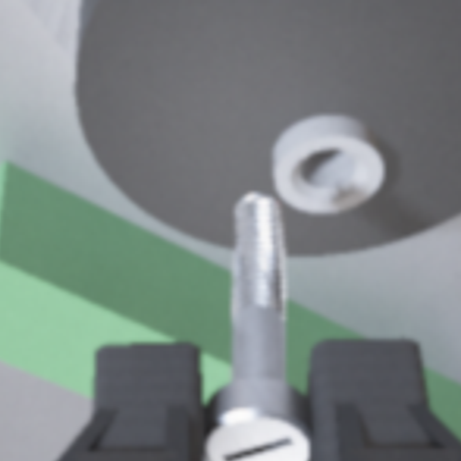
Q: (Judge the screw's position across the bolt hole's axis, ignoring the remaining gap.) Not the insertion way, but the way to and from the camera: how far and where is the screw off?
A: 9.1 mm too close to the camera
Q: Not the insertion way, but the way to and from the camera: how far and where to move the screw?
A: 9.1 mm farther from the camera
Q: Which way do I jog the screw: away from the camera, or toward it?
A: away
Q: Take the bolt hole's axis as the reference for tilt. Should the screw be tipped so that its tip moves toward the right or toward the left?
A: Its tip should move toward the left.
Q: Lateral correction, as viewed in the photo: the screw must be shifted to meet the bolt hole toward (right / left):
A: Right
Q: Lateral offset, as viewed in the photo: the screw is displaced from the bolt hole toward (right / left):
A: Left
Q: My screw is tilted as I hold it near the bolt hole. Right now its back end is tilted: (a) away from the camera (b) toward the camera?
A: b
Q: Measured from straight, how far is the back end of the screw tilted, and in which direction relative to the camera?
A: 5.9°, toward the camera
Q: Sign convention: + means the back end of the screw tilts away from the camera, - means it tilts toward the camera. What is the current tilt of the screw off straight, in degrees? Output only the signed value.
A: -5.9
